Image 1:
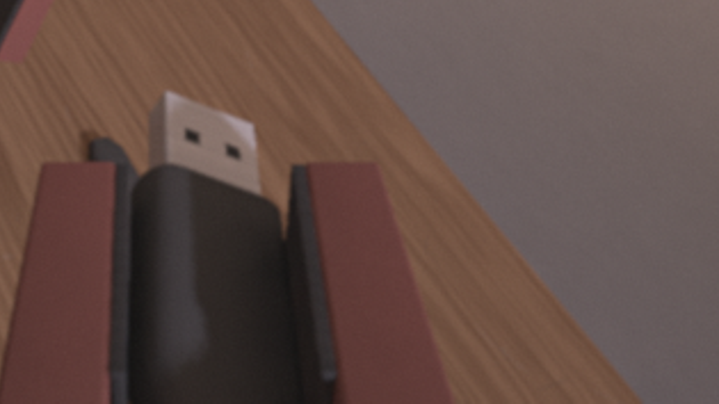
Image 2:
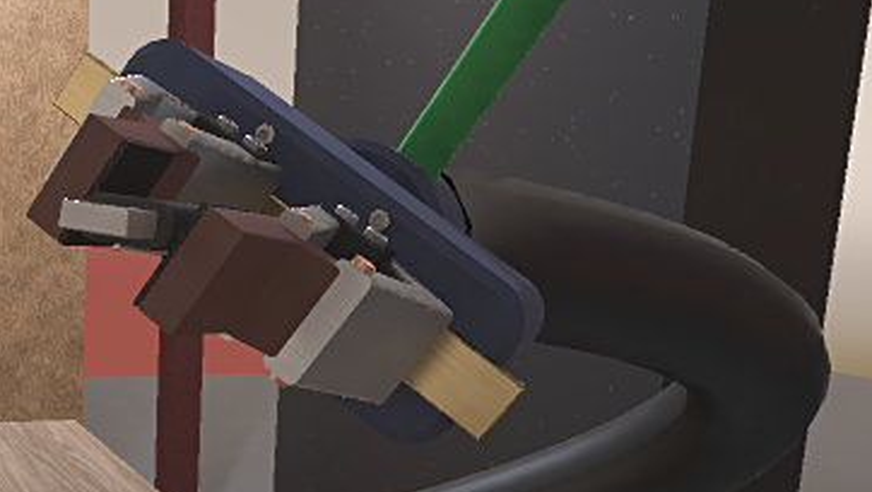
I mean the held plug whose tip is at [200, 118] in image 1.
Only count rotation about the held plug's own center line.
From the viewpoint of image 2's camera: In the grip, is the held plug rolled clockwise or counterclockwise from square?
Counterclockwise

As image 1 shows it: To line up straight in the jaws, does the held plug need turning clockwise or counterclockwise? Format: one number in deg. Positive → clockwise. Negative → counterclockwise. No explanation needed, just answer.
-28

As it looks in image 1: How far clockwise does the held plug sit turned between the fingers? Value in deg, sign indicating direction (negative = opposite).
28

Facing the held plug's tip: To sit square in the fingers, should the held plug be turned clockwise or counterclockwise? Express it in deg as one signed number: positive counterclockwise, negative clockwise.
-28
